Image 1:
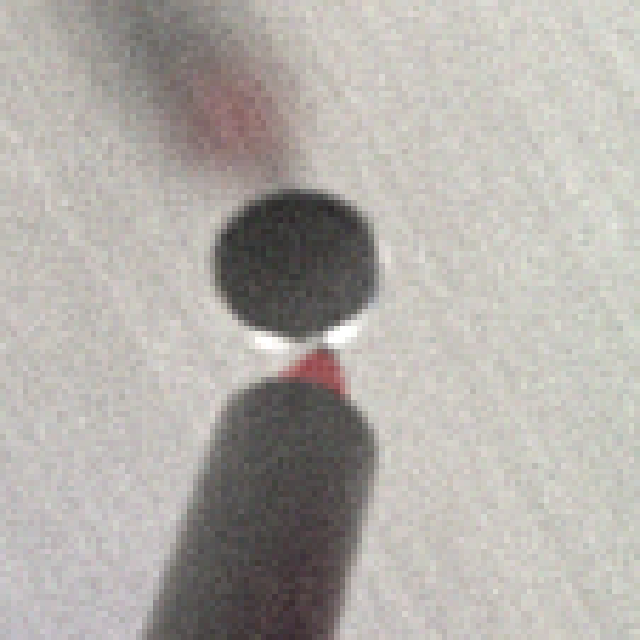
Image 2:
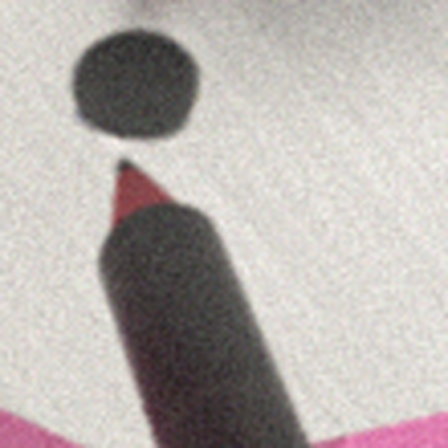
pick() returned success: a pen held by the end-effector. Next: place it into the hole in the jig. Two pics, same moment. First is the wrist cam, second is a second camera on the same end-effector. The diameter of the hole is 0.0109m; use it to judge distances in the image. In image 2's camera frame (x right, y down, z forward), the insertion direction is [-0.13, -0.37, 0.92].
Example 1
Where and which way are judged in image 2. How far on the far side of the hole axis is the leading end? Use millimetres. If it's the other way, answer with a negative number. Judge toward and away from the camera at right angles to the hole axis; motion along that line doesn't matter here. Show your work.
Image 2: leading end at (123, 161), hole at (135, 88)
Image 1: leading end at (326, 348), hole at (296, 269)
Let g be the gap along the axis, d the offset away from image 2's camera, and s the offset to the right in image 2
s ≈ -0.8 mm
In image 2 it looks 6.0 mm out along the axis: 0.49 g + 0.87 d = 6.0
In image 1 it looks 5.1 mm out along the axis: 0.42 g - 0.85 d - 0.32 s = 5.1
Solving: g = 11.9 mm, d = 0.2 mm
So: 0.2
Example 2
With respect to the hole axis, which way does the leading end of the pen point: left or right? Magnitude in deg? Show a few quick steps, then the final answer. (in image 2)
Leading end at (123, 161)
30 mm back along its center line: (202, 367)
If it were straight, that would be at (112, 379)
The difference has a component of 89.3 px right
At about 14.07 px/mm, that's 89.3 / 14.07 = 6.3 mm
Its tail end leans asin(6.3 / 30) = 12° that way, so its leading end points left
So: 12° left
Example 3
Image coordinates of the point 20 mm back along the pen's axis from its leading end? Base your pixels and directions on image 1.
(283, 490)
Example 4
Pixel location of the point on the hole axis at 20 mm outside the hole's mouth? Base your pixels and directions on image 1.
(325, 404)
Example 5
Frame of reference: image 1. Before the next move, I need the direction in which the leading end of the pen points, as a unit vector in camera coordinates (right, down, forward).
[0.34, -0.30, 0.89]
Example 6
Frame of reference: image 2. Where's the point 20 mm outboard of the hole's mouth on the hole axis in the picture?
(130, 213)
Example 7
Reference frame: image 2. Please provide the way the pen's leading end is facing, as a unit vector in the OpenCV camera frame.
[-0.34, -0.35, 0.87]
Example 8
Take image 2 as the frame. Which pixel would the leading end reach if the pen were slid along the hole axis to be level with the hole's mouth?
(126, 89)
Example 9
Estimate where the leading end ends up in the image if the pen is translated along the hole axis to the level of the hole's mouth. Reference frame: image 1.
(308, 269)
